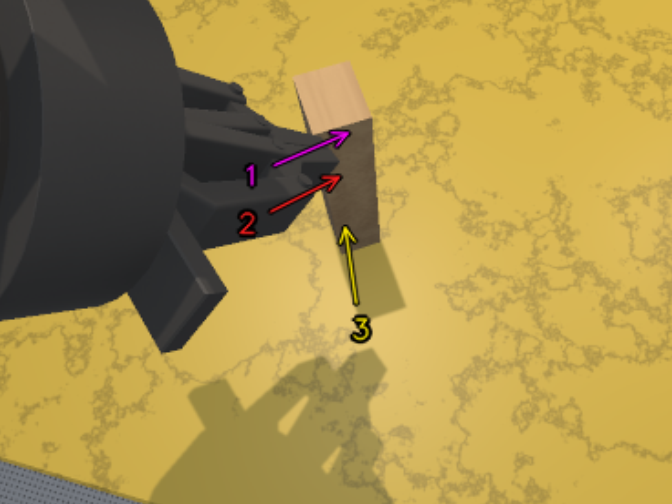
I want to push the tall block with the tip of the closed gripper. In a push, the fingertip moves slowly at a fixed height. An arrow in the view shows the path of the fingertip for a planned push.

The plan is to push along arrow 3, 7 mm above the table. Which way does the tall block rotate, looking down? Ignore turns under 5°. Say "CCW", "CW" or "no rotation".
CW
